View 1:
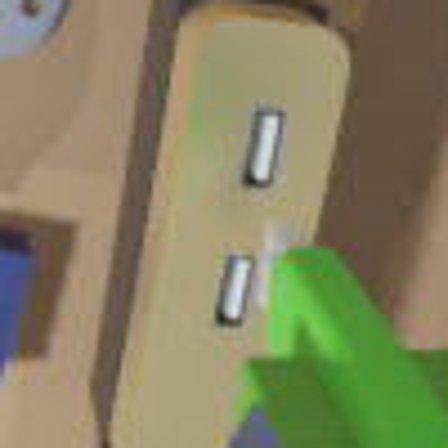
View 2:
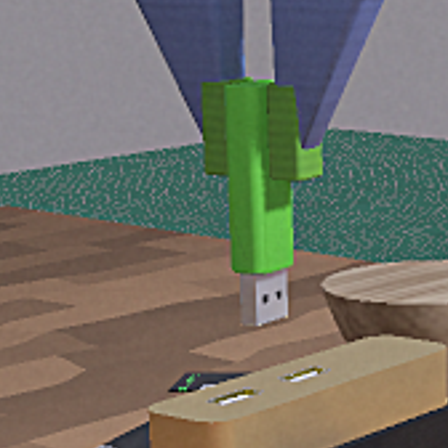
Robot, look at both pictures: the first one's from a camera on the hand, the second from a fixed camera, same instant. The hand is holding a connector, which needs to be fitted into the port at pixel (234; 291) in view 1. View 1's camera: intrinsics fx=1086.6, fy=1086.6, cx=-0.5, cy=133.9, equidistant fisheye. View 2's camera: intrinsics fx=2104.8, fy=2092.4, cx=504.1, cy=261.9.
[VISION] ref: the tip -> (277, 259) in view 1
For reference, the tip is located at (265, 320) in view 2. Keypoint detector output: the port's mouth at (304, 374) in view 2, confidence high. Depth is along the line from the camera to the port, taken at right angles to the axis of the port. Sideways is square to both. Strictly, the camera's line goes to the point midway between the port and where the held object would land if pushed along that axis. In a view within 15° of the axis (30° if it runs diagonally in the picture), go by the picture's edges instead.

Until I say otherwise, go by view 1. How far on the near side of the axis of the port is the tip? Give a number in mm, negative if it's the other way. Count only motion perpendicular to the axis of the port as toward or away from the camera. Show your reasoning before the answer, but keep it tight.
View 1: tip at (277, 259), port at (234, 291)
View 2: tip at (265, 320), port at (304, 374)
Let g be the gap along the axis, d the offset away from view 1's camera, and s the offset to the right in view 1
s ≈ 7.8 mm
In view 1 it looks -1.3 mm out along the axis: 0.48 g + 0.88 d - 0.04 s = -1.3
In view 2 it looks 12.5 mm out along the axis: 0.97 g + 0.25 d + 0.02 s = 12.5
Solving: g = 15.1 mm, d = -9.4 mm
So: 9.4
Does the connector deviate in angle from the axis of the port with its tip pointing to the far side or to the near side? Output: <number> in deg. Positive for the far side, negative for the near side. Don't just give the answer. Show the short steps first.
Tip at (277, 259)
30 mm back along its center line: (339, 364)
If it were straight, that would be at (339, 364)
The difference has a component of 0.0 px to the far side
At about 7.01 px/mm, that's 0.0 / 7.01 = 0.0 mm
Its tail end leans asin(0.0 / 30) = 0° that way
So: 0
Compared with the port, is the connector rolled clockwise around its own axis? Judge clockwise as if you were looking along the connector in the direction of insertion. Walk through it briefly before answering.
Across its tip, its midline runs from (261, 260) to (292, 259)
Matched to the port, that would run from (261, 258) to (292, 261)
So it's rolled about 6° counterclockwise
So: No
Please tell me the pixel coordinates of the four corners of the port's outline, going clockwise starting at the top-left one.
(227, 254), (256, 256), (241, 327), (212, 325)
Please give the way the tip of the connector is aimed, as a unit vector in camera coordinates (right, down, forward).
[-0.01, -0.30, 0.95]
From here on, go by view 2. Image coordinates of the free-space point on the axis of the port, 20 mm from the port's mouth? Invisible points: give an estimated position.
(301, 289)
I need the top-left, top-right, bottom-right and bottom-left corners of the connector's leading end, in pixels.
(240, 325), (272, 314), (288, 316), (257, 326)
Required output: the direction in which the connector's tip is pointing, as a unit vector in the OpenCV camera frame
[0.02, 0.98, 0.20]
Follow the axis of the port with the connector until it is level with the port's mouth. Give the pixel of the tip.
(267, 385)
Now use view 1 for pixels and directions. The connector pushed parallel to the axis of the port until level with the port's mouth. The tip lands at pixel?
(252, 219)
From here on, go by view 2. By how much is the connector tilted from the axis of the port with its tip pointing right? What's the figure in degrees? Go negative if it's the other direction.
0
